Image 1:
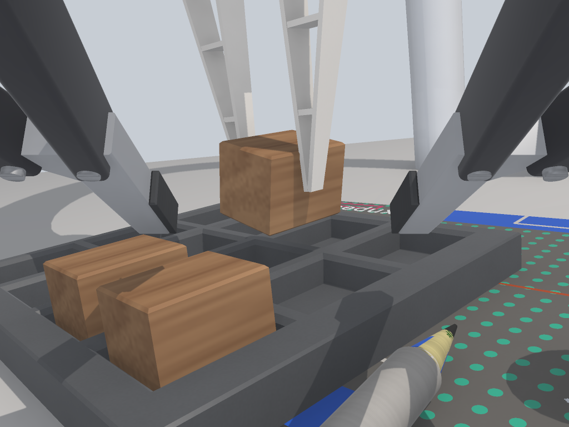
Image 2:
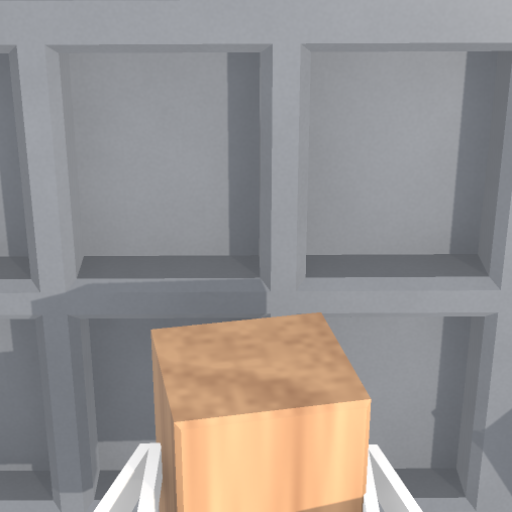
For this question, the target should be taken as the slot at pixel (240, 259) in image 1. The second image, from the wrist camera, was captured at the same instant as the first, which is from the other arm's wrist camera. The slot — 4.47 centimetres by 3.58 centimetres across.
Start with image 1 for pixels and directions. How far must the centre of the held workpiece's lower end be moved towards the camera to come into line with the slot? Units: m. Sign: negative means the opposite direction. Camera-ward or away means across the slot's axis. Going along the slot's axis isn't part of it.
-0.002
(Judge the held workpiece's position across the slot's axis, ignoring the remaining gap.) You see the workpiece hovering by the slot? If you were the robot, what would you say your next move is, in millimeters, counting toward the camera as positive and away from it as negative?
-2 mm
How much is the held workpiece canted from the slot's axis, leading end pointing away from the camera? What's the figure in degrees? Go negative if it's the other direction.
+8.7
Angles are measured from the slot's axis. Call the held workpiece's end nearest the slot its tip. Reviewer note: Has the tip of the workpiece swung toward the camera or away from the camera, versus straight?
The tip has swung 8.7° away from the camera.
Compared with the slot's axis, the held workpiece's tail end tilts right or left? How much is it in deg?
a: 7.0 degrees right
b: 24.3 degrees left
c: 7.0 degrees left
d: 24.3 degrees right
a
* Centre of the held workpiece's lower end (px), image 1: (280, 214)
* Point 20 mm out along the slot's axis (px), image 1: (234, 213)
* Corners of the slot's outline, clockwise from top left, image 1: (173, 267), (254, 240), (307, 251), (223, 283)
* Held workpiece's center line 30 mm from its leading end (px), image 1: (282, 143)
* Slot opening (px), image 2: (172, 418)
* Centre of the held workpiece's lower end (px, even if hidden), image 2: (236, 412)
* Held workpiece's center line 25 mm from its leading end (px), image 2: (266, 496)
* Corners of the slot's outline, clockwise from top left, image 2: (78, 323), (260, 322), (259, 504), (92, 505)
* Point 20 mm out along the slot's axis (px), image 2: (166, 478)
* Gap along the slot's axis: 0.018 m
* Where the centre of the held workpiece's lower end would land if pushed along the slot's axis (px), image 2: (237, 361)
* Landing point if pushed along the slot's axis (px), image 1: (285, 255)
